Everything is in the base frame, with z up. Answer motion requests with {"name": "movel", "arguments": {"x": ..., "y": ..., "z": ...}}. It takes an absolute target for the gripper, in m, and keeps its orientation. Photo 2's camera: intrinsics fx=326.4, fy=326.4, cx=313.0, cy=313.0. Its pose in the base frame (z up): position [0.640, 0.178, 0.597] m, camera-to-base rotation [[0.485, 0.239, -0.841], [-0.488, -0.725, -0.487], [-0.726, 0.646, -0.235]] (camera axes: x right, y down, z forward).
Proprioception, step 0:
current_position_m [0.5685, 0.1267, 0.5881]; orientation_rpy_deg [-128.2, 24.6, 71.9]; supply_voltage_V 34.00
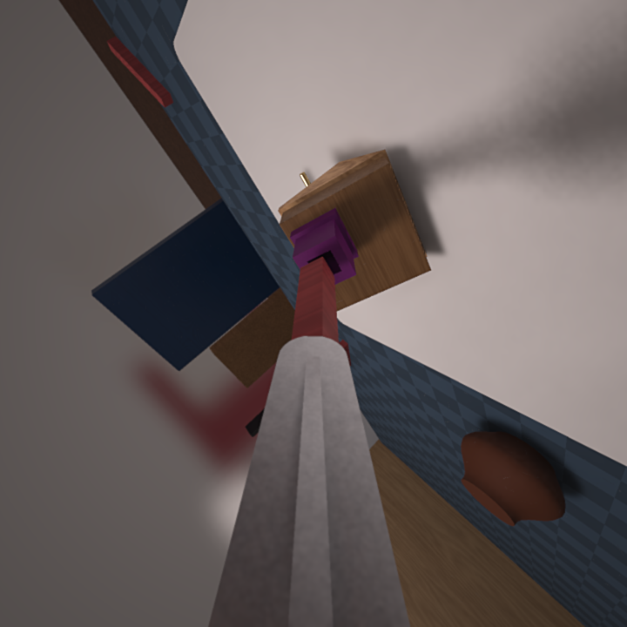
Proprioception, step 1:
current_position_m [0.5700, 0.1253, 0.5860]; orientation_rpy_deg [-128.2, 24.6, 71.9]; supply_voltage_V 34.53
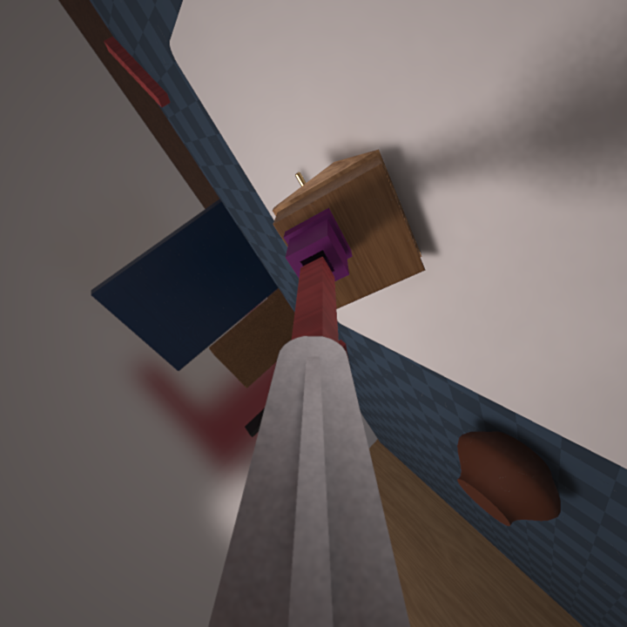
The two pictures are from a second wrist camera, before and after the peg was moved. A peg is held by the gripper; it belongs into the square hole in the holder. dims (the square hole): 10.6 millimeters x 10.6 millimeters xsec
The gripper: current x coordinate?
0.5700
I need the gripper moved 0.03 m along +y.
{"name": "movel", "arguments": {"x": 0.5700, "y": 0.1553, "z": 0.5860}}
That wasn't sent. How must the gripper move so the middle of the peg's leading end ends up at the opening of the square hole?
{"name": "movel", "arguments": {"x": 0.5655, "y": 0.1253, "z": 0.5829}}
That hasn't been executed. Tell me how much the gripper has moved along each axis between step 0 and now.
[0.0015, -0.0014, -0.0021]
